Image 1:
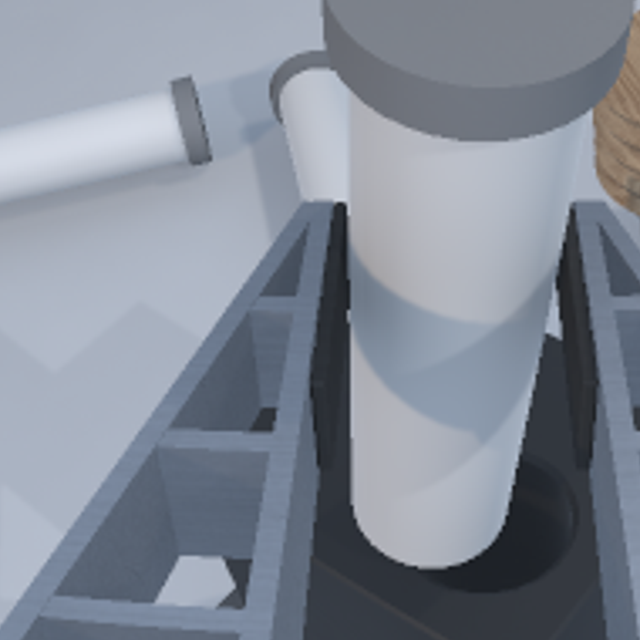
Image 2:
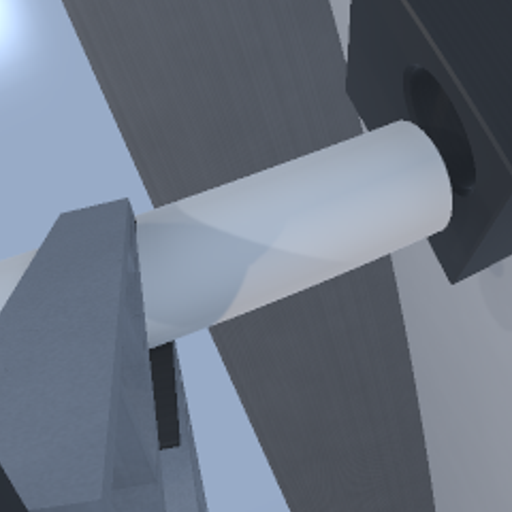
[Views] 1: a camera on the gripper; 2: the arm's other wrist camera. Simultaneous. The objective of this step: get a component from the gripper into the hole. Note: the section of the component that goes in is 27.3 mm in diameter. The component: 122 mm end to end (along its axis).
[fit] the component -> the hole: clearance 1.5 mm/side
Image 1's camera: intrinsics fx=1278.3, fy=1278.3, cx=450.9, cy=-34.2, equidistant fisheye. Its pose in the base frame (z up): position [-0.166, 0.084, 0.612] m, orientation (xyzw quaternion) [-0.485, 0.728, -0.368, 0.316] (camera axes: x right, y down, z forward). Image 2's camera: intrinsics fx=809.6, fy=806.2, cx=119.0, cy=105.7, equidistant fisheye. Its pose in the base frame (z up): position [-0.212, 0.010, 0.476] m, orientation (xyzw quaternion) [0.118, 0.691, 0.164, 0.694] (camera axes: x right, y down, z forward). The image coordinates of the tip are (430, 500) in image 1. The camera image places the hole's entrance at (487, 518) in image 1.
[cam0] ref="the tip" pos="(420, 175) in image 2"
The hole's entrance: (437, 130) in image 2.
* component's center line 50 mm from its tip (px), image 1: (444, 352)
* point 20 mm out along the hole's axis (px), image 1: (477, 455)
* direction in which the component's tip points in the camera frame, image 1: [-0.06, 0.76, 0.65]
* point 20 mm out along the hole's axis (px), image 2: (360, 166)
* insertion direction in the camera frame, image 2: [0.92, -0.39, -0.02]
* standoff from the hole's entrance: 6 mm
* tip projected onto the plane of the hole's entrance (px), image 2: (444, 164)
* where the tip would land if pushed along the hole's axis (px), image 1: (434, 519)
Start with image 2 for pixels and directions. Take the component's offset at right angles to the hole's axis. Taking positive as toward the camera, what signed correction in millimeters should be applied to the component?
+6 mm
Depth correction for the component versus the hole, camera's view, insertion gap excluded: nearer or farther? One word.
nearer
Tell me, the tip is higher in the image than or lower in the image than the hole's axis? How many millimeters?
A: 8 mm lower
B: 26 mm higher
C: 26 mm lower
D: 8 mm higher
A
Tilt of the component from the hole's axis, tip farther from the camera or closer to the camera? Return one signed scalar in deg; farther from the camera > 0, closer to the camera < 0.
12
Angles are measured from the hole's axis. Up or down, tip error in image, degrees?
Down 3°
